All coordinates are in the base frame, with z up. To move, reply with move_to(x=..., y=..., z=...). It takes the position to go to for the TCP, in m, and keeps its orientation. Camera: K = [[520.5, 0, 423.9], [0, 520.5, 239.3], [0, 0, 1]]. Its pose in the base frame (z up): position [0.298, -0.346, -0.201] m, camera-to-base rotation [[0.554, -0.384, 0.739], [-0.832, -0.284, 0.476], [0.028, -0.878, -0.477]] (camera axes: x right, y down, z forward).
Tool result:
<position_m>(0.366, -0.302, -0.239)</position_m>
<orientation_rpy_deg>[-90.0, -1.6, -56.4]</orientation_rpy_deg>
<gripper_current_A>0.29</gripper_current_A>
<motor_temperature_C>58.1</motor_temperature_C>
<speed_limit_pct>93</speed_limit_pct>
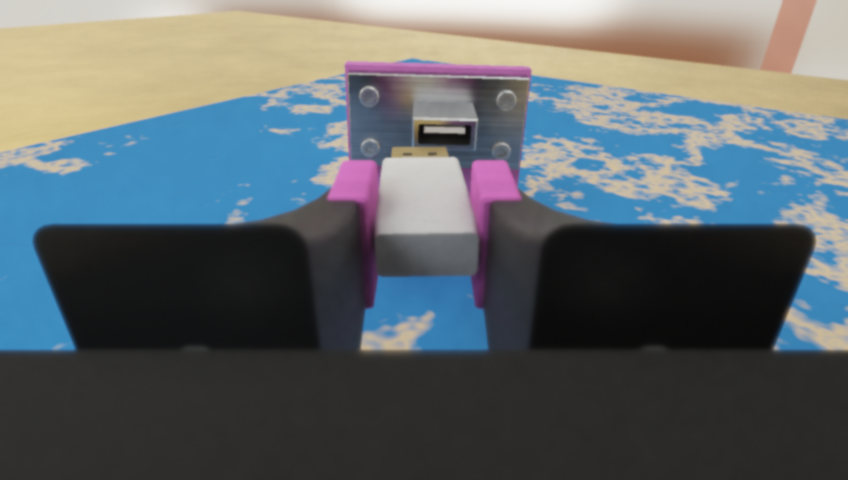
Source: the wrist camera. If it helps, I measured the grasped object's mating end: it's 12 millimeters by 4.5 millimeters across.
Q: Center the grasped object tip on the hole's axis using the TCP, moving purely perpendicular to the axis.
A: move_to(x=0.369, y=-0.307, z=-0.236)
